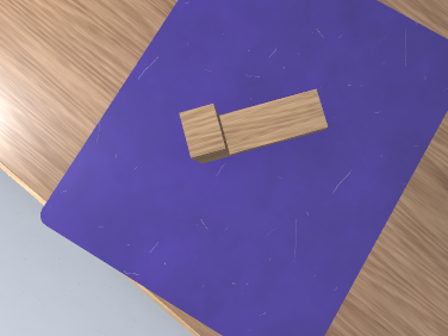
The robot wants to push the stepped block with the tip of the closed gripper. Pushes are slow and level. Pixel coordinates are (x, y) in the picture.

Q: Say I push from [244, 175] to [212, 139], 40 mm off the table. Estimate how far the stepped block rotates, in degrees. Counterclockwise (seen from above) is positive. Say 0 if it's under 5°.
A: -26
